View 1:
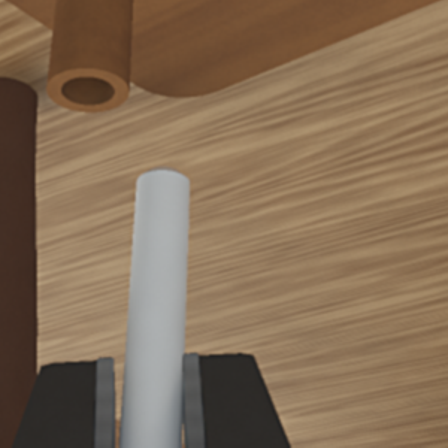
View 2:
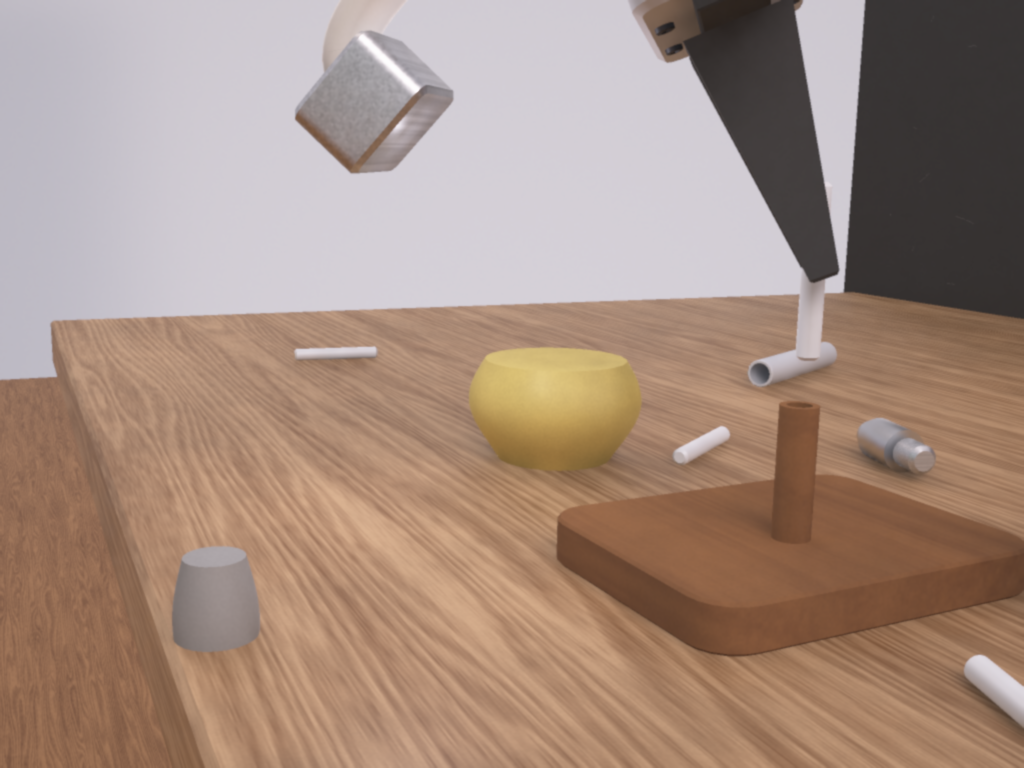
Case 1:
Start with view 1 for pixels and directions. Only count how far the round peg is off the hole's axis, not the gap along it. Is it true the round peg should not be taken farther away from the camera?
Yes
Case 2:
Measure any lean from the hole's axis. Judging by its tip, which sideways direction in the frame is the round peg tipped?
Right
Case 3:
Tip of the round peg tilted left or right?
Right
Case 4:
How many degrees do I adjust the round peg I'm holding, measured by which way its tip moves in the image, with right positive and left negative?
-2°
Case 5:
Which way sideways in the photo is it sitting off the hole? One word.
right
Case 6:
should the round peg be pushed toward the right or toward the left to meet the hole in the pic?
toward the left
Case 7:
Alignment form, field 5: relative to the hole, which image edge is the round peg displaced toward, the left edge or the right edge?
Right edge
